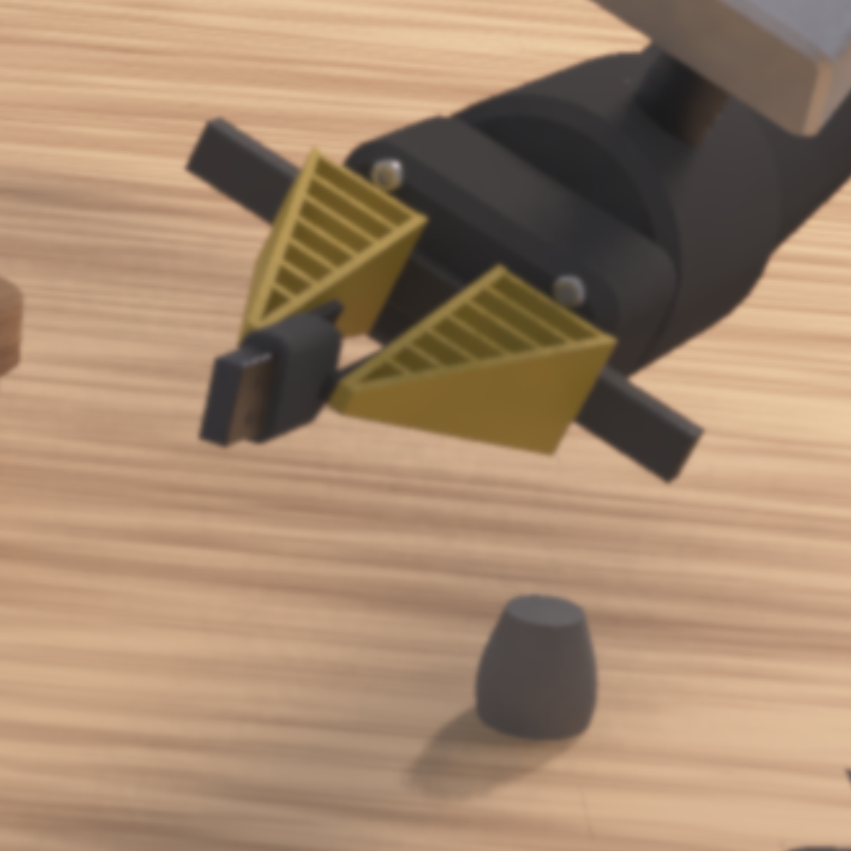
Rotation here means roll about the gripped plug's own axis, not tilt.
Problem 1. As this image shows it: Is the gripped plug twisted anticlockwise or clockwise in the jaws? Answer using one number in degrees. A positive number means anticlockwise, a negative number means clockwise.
+16
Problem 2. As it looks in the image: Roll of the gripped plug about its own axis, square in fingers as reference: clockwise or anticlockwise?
anticlockwise
